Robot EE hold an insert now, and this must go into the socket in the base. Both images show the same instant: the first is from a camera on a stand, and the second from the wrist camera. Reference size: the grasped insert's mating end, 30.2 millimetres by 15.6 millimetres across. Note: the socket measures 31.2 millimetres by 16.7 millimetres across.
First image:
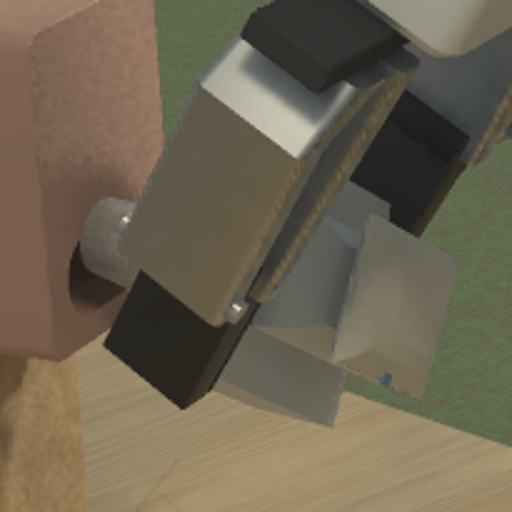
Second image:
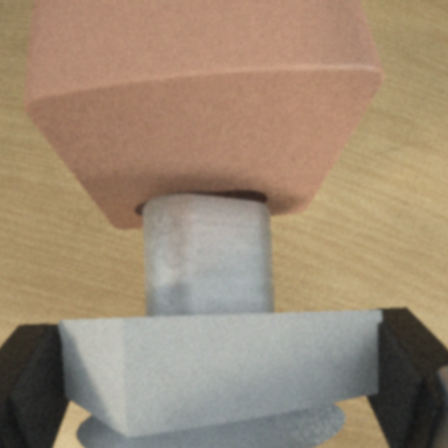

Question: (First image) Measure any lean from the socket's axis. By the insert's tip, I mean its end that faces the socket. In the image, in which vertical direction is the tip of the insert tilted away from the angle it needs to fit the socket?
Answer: Up

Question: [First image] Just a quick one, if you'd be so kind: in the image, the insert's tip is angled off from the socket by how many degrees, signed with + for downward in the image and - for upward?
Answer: -6°

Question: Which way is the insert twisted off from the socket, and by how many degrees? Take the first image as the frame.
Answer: Clockwise, 30°

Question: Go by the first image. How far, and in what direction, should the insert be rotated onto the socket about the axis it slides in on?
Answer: 30 degrees counterclockwise

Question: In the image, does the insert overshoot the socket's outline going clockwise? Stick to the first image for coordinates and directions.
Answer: Yes.

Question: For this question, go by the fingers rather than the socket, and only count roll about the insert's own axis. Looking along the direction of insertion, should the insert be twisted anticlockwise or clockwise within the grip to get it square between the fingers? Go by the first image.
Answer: anticlockwise

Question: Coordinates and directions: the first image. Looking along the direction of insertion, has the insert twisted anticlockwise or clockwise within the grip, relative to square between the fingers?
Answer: clockwise

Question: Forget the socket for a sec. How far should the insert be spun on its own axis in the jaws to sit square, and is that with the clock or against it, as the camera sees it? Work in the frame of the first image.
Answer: 31 degrees against the clock

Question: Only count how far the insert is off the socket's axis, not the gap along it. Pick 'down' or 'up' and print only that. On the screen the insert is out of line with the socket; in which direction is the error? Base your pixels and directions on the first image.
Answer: up
